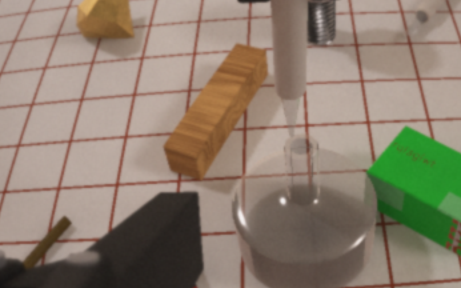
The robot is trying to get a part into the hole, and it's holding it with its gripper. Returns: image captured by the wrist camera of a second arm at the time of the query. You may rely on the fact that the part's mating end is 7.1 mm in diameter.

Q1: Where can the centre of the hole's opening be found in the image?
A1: [301, 146]
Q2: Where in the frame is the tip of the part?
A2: [291, 135]
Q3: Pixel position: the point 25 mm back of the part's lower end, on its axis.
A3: [290, 93]
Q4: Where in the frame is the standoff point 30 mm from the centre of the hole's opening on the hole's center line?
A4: [298, 86]
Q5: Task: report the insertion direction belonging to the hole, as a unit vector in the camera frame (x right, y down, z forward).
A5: [-0.04, 0.61, 0.79]
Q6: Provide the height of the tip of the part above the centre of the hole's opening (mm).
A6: 6.5
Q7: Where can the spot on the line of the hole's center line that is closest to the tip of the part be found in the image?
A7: [300, 134]
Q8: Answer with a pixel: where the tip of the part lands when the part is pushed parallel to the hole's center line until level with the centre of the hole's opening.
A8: [292, 147]
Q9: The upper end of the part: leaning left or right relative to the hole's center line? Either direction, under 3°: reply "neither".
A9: neither
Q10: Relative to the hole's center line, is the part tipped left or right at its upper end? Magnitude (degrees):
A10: 1° right
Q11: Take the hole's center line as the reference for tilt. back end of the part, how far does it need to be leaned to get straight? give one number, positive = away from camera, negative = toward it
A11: +9°
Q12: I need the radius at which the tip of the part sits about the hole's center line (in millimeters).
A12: 3.3
